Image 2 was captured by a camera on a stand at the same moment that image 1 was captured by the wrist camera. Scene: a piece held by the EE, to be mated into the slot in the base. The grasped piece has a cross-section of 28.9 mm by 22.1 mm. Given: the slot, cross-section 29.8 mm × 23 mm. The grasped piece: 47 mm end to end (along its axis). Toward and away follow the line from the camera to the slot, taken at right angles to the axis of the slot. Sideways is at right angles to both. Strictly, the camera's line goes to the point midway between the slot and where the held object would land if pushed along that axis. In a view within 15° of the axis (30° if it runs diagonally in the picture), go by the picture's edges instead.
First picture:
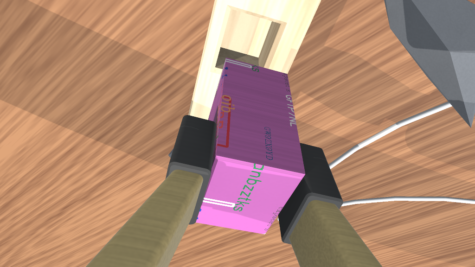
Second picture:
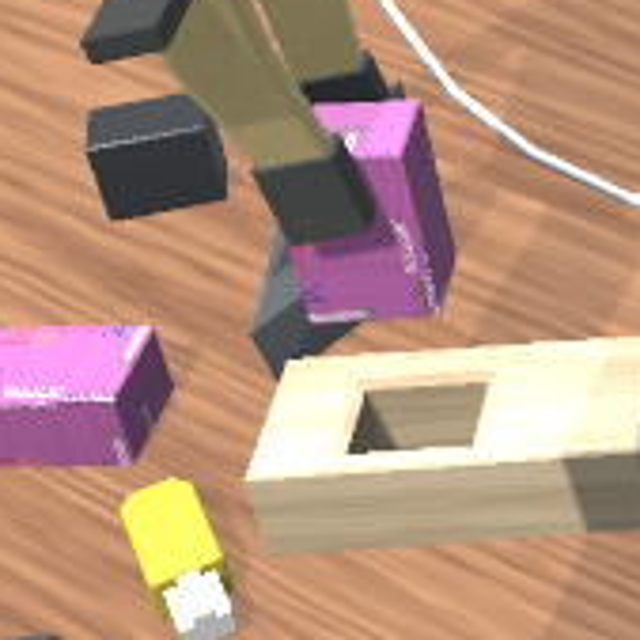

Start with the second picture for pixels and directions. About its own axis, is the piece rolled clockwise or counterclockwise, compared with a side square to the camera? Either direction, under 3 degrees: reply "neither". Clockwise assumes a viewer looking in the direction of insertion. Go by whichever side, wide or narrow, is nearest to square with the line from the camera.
Clockwise

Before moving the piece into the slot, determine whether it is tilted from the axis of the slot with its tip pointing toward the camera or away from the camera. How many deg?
0 degrees

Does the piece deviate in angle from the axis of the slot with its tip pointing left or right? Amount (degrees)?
0 degrees

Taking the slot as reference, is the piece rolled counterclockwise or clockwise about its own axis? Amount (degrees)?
0 degrees

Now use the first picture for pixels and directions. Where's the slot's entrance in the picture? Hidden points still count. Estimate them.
(246, 48)

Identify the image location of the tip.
(244, 97)

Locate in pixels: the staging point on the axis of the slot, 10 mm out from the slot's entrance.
(245, 59)

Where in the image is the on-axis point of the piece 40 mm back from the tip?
(244, 182)

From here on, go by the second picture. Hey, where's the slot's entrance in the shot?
(416, 411)

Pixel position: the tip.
(386, 291)

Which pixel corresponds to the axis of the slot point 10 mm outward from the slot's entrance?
(408, 381)

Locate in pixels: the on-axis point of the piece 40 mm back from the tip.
(350, 153)

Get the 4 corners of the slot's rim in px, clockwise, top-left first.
(364, 384), (486, 375), (471, 440), (343, 449)

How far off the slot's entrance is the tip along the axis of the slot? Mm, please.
38.2 mm

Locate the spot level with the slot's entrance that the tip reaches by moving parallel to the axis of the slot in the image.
(418, 411)

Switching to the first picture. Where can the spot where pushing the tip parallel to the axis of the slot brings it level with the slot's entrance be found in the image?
(246, 49)

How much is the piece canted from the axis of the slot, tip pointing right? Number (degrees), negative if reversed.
0

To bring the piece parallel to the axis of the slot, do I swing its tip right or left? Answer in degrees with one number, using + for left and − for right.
0
